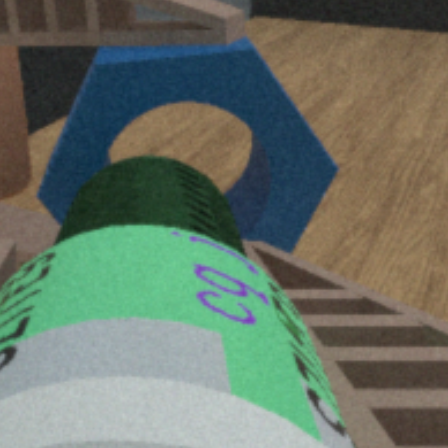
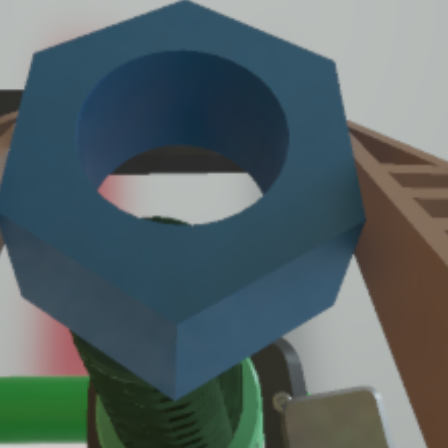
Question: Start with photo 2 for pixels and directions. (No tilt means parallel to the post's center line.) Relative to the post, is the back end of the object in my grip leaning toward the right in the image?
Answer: Yes
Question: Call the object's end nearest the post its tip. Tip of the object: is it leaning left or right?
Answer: Left.
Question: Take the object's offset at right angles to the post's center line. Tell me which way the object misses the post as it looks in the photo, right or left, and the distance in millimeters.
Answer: Right, 6.2 millimeters
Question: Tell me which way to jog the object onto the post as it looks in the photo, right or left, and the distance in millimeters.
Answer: Left, 6.2 millimeters
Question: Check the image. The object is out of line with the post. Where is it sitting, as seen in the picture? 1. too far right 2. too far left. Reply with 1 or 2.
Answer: 1
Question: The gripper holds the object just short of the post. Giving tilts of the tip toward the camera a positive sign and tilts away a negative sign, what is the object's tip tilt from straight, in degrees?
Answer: -2.3°
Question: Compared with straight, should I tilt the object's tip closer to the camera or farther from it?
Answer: Closer to the camera.
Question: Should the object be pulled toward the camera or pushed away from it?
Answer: pulled
